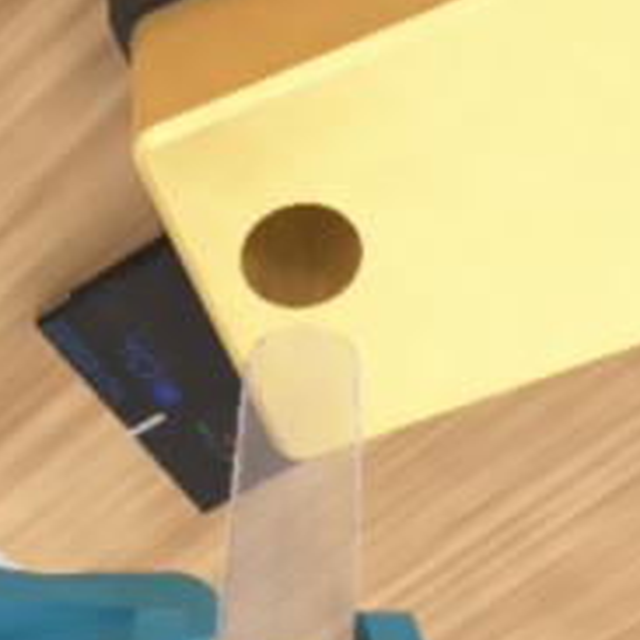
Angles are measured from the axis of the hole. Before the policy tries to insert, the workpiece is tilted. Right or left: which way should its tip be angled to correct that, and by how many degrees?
Left, 7.2 degrees
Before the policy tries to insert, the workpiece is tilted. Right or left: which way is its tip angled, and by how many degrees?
Right, 7.2 degrees
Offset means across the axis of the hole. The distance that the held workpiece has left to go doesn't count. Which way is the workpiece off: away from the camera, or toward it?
toward
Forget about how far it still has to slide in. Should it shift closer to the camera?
No
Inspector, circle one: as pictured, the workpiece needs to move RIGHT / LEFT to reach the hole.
Right
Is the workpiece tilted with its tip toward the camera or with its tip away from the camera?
It's tilted 1.8° with its tip away from the camera.
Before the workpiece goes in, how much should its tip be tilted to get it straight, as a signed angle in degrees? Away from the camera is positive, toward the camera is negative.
-1.8°
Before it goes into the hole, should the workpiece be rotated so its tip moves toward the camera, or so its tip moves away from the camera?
It should be rotated so its tip moves toward the camera.
